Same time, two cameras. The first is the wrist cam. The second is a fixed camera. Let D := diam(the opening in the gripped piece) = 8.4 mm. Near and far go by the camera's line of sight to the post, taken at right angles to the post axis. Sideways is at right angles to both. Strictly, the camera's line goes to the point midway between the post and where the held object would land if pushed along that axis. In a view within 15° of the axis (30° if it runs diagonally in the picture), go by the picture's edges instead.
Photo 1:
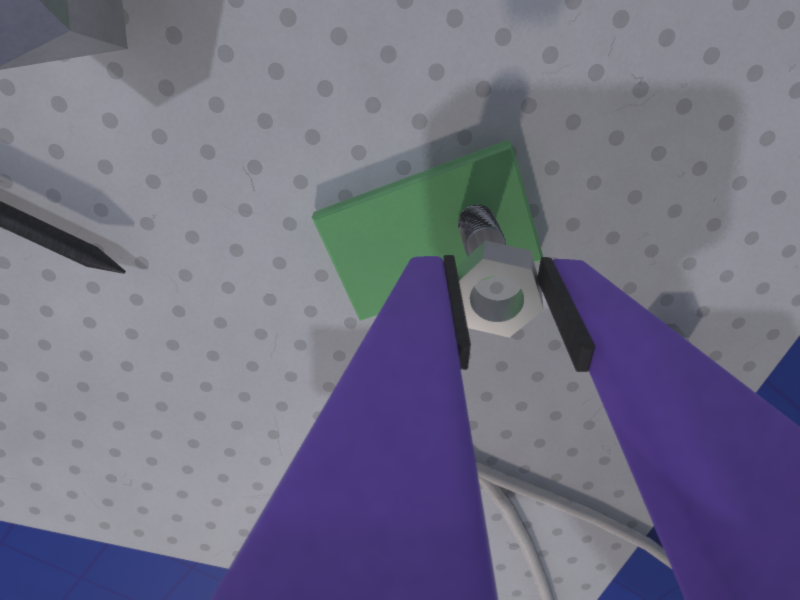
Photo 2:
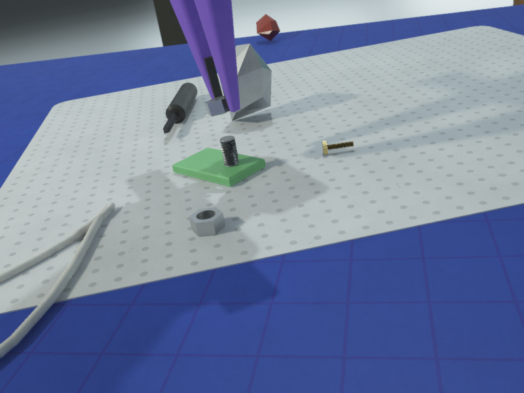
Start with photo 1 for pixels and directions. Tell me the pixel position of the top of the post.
[485, 246]
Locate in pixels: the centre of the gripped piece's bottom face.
[497, 278]
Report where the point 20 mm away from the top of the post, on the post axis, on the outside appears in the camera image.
[503, 294]
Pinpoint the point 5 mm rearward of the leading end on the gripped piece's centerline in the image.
[497, 293]
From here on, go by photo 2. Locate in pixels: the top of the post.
[227, 138]
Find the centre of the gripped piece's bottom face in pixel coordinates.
[222, 111]
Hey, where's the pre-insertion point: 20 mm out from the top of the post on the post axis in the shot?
[220, 100]
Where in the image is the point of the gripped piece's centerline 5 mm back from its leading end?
[219, 102]
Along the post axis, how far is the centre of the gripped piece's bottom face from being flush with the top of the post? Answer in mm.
13.9 mm
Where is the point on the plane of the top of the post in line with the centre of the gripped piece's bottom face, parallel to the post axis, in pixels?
[227, 138]
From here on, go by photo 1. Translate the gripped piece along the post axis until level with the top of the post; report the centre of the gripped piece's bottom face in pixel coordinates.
[485, 247]
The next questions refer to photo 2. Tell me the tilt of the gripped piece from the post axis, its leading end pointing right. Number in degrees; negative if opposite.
7.6
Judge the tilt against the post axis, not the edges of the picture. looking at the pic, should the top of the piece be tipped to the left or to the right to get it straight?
right
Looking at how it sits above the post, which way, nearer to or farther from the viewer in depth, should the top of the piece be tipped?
Toward the viewer
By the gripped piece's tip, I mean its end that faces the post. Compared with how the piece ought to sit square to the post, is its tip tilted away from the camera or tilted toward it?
Toward it
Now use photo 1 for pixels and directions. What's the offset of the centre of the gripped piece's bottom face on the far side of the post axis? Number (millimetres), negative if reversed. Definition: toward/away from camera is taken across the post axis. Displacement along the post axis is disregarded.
0.1
